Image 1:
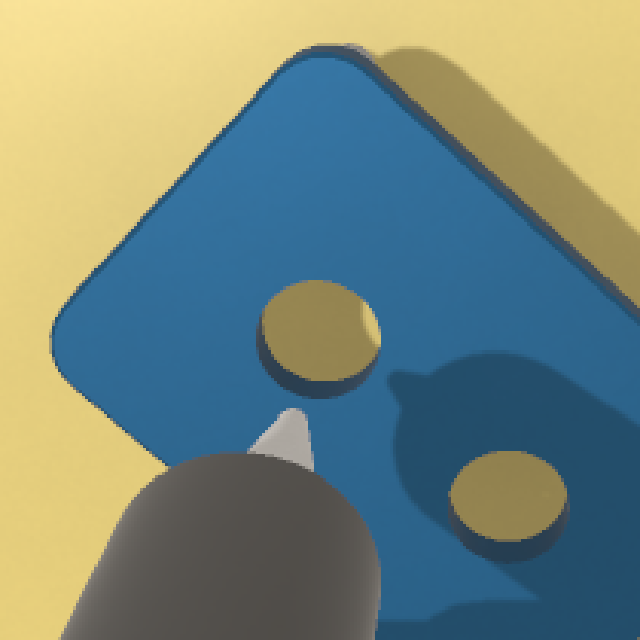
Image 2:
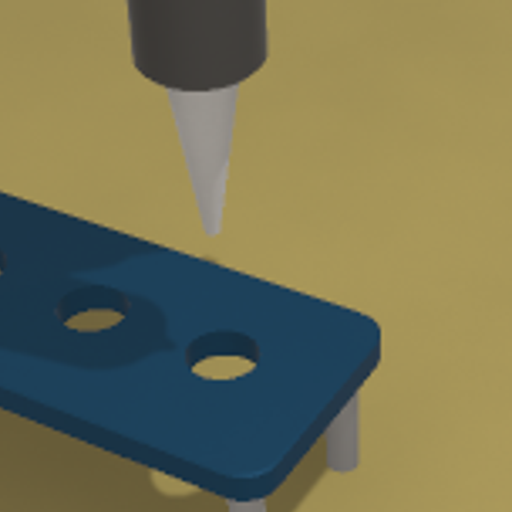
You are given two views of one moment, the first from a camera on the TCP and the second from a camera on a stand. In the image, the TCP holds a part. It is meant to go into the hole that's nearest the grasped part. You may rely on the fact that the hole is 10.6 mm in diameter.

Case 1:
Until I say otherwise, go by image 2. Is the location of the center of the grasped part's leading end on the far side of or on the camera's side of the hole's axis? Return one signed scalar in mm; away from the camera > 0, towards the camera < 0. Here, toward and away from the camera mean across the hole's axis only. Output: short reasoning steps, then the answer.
Image 2: tip at [212, 231], hole at [222, 354]
Image 1: tip at [293, 421], hole at [318, 340]
Let g be the gap along the axis, d the offset away from image 2's camera, and s the offset to the right in image 2
s ≈ -0.2 mm
In image 2 it looks 16.1 mm out along the axis: 0.77 g + 0.64 d = 16.1
In image 1 it looks 6.2 mm out along the axis: 0.33 g + 0.93 d + 0.15 s = 6.2
Solving: g = 21.8 mm, d = -1.0 mm
Answer: -1.0
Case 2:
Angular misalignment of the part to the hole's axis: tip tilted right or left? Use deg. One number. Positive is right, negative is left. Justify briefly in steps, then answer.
Tip at [212, 231]
30 mm back along its center line: [198, 24]
If it were straight, that would be at [198, 25]
The difference has a component of 0.3 px right
At about 8.37 px/mm, that's 0.3 / 8.37 = 0.0 mm
Its tail end leans asin(0.0 / 30) = 0° that way
Answer: 0
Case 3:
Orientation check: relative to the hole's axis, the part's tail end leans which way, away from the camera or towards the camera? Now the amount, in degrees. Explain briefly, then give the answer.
Tip at [212, 231]
30 mm back along its center line: [198, 24]
If it were straight, that would be at [198, 25]
The difference has a component of 1.2 px away from the camera
At about 4.11 px/mm, that's 1.2 / 4.11 = 0.3 mm
Its tail end leans asin(0.3 / 30) = 1° that way, so its tip points towards the camera
Answer: away, 1 degree
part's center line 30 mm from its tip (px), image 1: [234, 610]
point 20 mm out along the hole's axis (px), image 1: [291, 424]
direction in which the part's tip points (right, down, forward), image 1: [0.01, -0.29, 0.96]
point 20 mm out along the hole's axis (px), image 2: [214, 237]
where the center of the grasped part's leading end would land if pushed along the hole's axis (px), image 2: [221, 358]
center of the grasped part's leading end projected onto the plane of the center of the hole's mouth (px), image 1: [322, 330]
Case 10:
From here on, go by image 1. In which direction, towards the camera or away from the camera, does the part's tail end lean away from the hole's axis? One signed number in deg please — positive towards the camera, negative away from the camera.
-1
